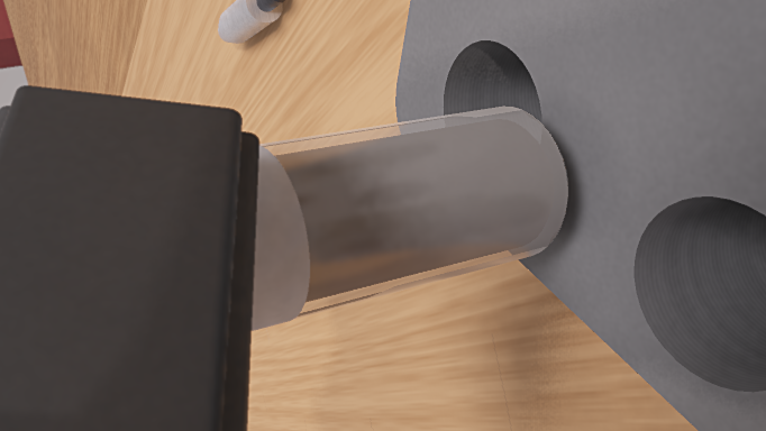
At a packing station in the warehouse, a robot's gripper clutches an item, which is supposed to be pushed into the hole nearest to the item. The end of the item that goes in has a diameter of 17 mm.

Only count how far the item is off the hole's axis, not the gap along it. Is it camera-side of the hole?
Yes.
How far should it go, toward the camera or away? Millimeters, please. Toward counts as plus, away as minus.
-6.3 mm
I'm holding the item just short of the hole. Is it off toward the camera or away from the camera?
It's off toward the camera.
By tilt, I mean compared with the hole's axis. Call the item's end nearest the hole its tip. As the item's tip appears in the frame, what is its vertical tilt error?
Tip tilted down
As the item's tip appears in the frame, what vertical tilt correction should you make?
Tip tilted up
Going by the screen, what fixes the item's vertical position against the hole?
Bring it higher
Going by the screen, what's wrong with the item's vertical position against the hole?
It's low
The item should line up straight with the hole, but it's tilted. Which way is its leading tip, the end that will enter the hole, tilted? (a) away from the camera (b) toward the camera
a
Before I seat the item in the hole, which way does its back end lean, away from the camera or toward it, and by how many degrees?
Toward the camera, by 3 degrees.
